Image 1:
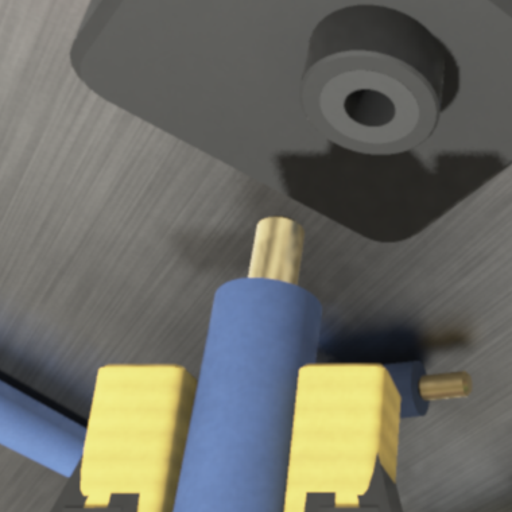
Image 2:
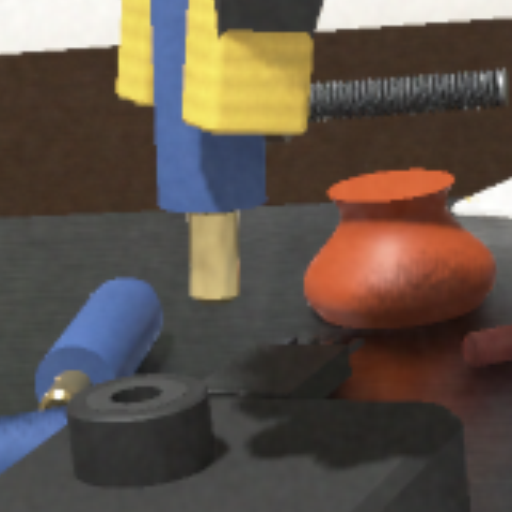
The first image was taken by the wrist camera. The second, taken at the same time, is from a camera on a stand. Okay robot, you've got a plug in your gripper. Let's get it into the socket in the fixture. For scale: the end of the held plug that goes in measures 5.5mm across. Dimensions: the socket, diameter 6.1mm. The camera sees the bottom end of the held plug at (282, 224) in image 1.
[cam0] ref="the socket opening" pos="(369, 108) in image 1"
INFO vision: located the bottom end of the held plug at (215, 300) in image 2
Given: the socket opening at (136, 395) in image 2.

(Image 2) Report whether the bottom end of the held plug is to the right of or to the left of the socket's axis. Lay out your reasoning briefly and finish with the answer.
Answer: Leading end at (215, 300), socket at (136, 395)
Gap along the axis ≈ 12.0 mm
Pushed straight in, it lands at (227, 403)
Its miss has a component of 89.8 px to the right
Scale that way ≈ 8.79 px/mm
Offset = 89.8 / 8.79 = 10.2 mm
=> right

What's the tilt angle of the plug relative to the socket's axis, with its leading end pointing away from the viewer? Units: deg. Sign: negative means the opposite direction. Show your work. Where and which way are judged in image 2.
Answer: If it were straight, the plug would be seen about 75° from end-on
It's seen about 77° from end-on
Its rear end leans 77 - 75 = 2° away from the viewer, so its leading end points toward the viewer
=> -2

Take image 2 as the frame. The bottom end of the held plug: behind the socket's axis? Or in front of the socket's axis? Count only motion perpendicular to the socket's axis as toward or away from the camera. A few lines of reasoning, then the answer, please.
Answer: Image 2: leading end at (215, 300), socket at (136, 395)
Image 1: leading end at (282, 224), socket at (369, 108)
Let g be the gap along the axis, d the offset away from image 2's camera, and s the offset to the right in image 2
s ≈ 10.2 mm
In image 2 it looks 9.2 mm out along the axis: 0.96 g + 0.29 d - 0.01 s = 9.2
In image 1 it looks -8.0 mm across the axis (right is positive): 1.0 d - 0.04 s = -8.0
Solving: g = 12.0 mm, d = -7.6 mm
=> in front

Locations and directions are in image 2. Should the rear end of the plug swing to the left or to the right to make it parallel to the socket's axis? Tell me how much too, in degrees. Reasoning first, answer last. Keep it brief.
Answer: Leading end at (215, 300)
10 mm back along its center line: (212, 211)
If it were straight, that would be at (205, 212)
The difference has a component of 7.4 px to the right
At about 9.13 px/mm, that's 7.4 / 9.13 = 0.8 mm
Its rear end leans asin(0.8 / 10) = 5° that way, so its leading end points to the left
=> left, 5°
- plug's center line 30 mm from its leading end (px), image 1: (243, 461)
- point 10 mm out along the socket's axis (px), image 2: (125, 311)
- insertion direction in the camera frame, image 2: [0.14, 0.94, 0.31]
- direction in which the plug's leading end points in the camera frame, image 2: [0.06, 0.96, 0.28]
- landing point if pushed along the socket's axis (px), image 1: (297, 151)

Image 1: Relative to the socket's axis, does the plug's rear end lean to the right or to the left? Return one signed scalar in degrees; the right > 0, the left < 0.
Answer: +2

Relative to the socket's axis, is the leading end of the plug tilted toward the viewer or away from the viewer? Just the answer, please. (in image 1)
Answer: toward

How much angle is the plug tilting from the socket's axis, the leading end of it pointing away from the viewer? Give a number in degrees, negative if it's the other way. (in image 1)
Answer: -5
